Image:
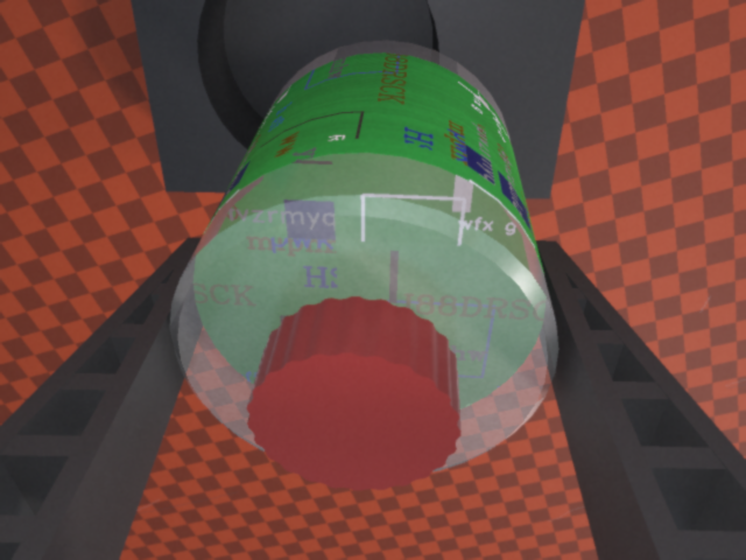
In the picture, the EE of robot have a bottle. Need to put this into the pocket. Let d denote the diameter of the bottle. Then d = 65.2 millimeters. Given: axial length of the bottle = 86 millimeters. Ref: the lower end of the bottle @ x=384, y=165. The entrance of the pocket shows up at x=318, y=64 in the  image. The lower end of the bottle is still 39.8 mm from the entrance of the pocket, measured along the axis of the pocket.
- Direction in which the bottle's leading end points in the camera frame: [0.07, -0.62, 0.78]
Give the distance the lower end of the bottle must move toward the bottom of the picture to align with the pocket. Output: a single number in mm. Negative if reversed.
-17
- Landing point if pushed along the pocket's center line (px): x=385, y=121
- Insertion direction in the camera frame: [0.02, -0.52, 0.85]
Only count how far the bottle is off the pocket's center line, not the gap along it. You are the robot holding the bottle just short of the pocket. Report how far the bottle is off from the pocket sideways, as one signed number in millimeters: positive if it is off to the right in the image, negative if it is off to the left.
+21 mm
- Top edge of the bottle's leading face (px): x=385, y=46
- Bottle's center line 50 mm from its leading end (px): x=370, y=281
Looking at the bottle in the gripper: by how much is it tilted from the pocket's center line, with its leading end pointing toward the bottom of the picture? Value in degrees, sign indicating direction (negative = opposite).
-7
